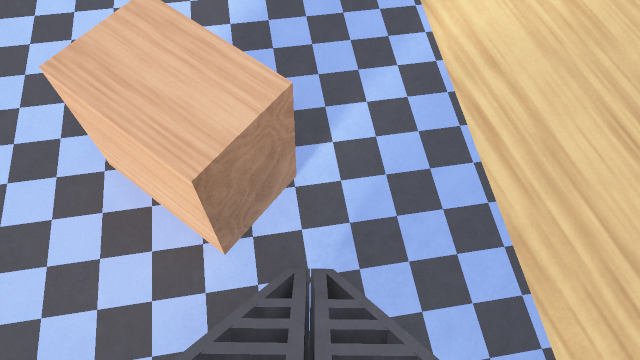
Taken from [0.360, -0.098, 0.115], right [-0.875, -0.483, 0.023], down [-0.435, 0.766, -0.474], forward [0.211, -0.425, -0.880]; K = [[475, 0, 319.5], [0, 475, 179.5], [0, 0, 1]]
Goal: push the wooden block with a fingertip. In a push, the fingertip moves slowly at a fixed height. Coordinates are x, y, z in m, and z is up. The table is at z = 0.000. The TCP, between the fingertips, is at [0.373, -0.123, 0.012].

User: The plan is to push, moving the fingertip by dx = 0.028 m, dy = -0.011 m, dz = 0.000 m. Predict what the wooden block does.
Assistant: It slides along with almost no turn.
